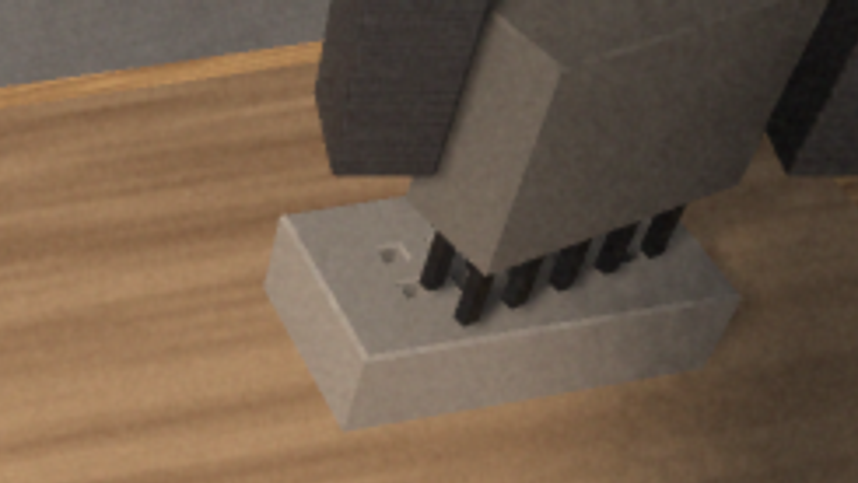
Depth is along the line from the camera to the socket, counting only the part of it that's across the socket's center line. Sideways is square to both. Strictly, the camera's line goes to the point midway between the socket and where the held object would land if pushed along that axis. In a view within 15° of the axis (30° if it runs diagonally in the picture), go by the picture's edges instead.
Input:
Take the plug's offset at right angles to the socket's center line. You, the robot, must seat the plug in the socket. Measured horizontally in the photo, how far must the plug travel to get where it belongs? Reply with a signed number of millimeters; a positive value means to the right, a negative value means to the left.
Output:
-3 mm
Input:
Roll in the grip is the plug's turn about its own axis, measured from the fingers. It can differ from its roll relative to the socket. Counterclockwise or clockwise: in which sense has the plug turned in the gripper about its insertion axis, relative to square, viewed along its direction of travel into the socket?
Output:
Counterclockwise
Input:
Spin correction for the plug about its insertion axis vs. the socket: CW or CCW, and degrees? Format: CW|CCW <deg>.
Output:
CW 13
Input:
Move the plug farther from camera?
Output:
Yes
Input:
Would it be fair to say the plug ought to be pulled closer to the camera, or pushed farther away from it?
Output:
pushed
